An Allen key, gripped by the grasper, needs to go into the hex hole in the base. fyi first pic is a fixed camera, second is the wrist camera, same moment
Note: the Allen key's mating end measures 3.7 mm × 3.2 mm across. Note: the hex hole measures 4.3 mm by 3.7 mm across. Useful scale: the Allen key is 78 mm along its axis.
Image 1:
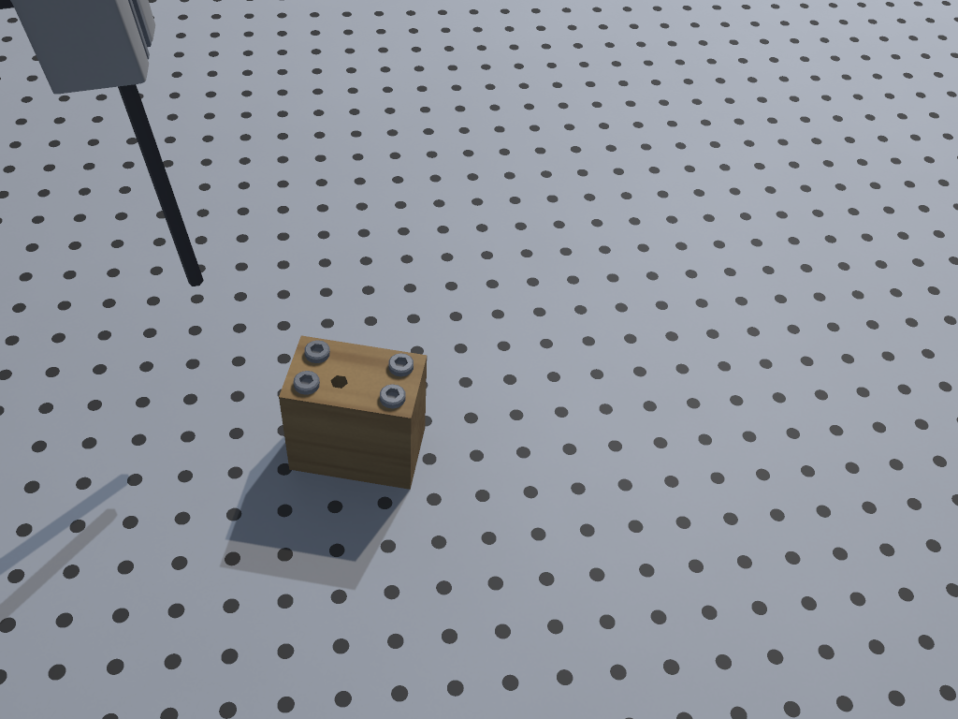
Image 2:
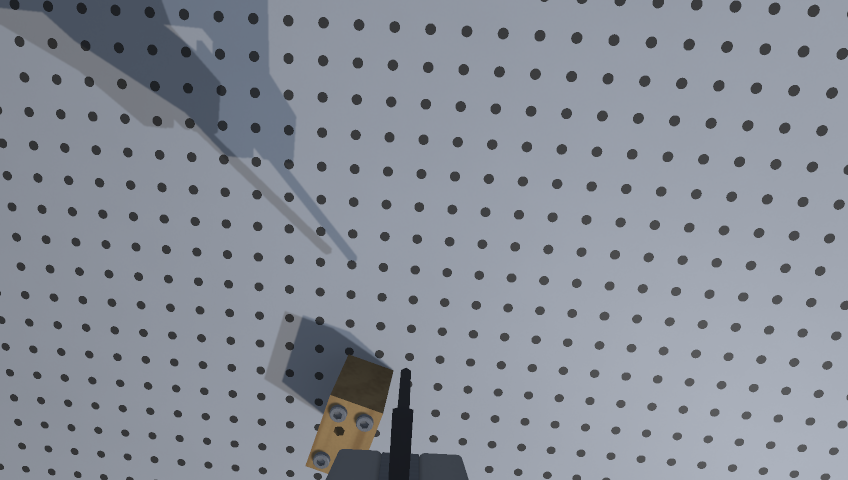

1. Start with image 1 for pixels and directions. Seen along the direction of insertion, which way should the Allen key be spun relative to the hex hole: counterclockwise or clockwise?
It should be spun clockwise.
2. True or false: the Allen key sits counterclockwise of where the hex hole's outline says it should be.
True.
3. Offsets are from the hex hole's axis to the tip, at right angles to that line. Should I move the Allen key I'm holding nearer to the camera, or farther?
I should move it nearer.
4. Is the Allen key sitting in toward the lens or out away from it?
out
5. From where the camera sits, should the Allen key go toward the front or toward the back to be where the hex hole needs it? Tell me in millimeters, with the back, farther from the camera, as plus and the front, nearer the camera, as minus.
-27 mm
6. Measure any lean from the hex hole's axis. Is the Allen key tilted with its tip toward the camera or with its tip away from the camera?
It's tilted 4° with its tip toward the camera.
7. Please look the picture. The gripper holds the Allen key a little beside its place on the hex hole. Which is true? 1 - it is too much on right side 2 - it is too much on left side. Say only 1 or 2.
2
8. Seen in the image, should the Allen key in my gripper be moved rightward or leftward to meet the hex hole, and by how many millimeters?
Rightward, 30 mm
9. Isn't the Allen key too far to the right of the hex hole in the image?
No
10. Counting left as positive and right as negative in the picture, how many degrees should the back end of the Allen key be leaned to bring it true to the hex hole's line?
-6°
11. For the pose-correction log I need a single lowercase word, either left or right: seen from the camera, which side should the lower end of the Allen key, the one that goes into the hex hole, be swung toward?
left
